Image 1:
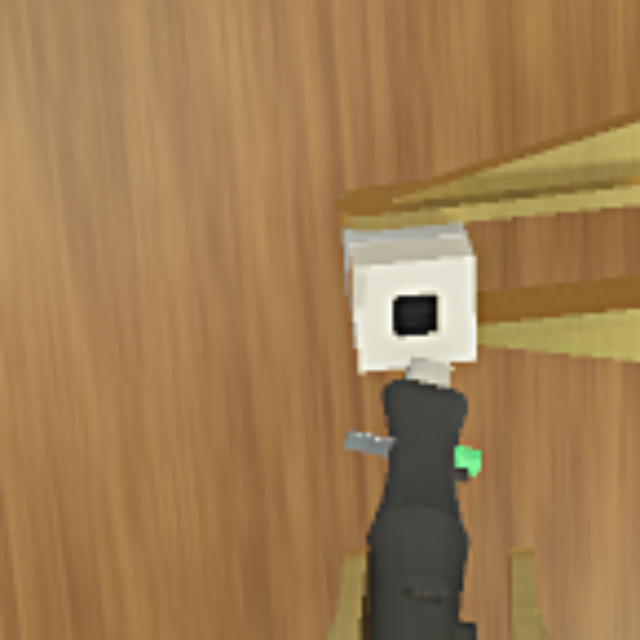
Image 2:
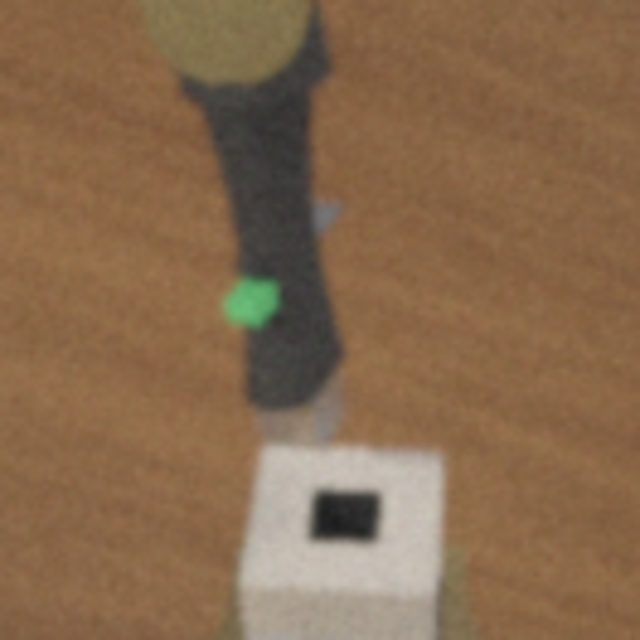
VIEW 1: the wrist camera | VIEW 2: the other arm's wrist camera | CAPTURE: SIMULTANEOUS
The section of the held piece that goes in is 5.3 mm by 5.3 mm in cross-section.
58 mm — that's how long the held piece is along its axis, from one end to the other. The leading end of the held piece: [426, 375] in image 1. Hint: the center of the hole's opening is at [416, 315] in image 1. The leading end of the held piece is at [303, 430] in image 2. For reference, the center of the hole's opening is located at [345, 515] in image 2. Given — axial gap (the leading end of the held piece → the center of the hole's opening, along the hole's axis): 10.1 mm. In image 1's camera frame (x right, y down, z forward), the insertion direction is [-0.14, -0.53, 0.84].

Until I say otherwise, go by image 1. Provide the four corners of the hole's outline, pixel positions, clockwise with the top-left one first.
[392, 297], [437, 293], [439, 332], [395, 336]
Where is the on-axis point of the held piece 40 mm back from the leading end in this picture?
[415, 607]
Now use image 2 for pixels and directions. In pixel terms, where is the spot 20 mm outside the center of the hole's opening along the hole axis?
[340, 340]
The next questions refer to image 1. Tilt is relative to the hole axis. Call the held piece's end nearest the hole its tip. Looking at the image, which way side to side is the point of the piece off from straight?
Right
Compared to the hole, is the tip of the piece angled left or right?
Right.
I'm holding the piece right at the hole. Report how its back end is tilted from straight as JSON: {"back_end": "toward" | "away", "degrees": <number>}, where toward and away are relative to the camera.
{"back_end": "away", "degrees": 3}
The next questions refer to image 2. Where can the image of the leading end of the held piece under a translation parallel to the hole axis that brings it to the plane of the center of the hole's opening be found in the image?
[308, 513]
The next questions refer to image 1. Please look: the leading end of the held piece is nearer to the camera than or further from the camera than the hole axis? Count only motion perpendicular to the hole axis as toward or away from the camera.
Further
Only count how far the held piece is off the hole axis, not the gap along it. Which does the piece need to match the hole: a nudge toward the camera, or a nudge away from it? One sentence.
It needs a nudge toward the camera.
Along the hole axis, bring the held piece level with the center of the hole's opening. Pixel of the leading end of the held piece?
[416, 335]
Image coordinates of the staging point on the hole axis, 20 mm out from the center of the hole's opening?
[436, 395]
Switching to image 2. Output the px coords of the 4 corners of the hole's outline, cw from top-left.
[314, 488], [382, 491], [378, 544], [306, 540]
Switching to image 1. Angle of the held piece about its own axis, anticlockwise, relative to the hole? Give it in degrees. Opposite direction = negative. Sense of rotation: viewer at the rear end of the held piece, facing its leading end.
-17
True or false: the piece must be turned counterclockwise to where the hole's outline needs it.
True
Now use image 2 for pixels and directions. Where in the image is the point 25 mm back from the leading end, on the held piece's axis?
[265, 146]
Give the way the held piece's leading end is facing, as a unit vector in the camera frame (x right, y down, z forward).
[0.09, 0.84, 0.53]
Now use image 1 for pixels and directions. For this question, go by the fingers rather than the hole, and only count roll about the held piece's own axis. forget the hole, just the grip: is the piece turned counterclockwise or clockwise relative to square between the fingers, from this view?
clockwise
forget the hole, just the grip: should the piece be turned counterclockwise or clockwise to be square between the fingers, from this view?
counterclockwise
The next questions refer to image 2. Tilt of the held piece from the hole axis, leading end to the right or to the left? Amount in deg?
Right, 4 degrees
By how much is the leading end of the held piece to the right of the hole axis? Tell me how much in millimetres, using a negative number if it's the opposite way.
-3
